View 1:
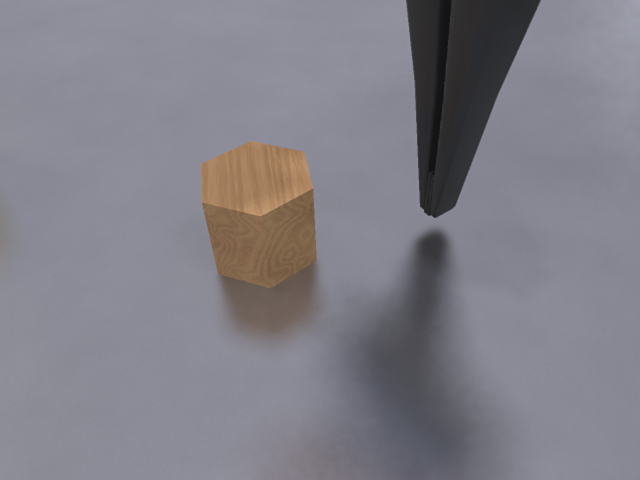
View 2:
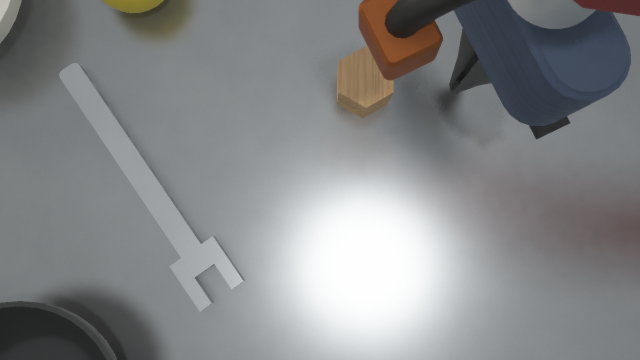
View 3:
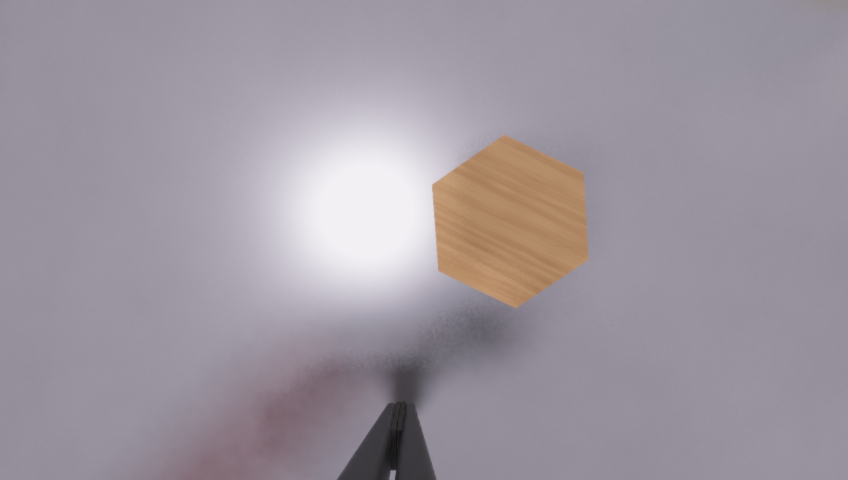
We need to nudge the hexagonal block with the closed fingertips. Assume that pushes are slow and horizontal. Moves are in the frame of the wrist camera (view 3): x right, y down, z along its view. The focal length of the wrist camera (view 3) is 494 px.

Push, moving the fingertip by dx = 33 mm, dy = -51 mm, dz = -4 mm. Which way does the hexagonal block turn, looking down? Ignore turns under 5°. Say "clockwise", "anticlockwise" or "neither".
anticlockwise
